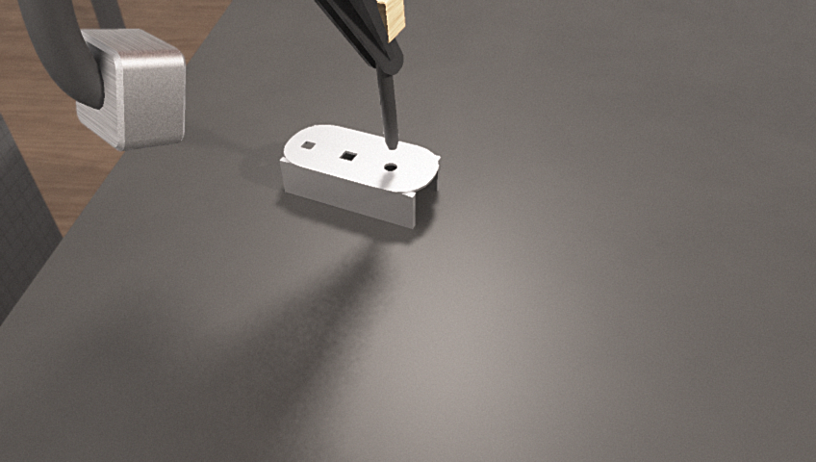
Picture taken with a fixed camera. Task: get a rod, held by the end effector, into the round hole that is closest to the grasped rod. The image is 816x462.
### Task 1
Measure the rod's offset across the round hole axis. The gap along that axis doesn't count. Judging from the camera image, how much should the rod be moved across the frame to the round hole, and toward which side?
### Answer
1 mm toward the left
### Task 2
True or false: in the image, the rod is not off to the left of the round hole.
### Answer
True
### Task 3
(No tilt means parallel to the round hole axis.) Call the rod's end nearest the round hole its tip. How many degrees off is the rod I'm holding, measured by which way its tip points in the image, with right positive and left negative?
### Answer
4°
